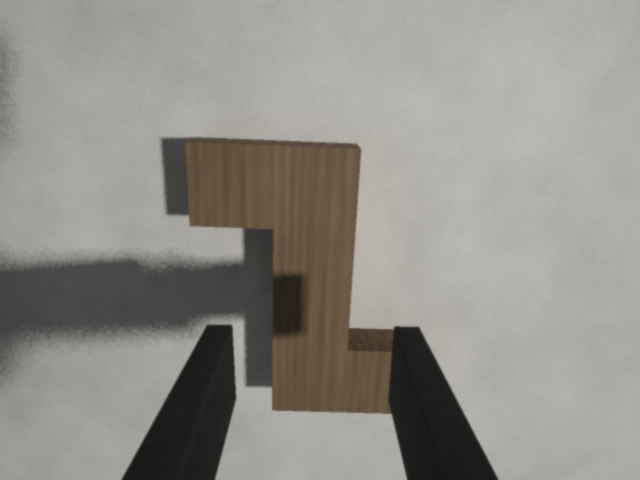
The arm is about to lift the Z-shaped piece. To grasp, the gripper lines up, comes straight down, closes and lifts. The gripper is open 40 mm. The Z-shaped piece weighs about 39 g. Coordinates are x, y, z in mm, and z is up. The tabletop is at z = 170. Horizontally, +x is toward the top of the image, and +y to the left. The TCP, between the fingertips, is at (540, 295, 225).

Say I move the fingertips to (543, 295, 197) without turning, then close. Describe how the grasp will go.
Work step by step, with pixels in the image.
Open fingertips: (248, 303) and (375, 305)
Their height above the table: 27 mm
Way in: clear.
Between the pads: nothing. They close 11 mm short of it.
Answer: The fingers miss it, and close on air.
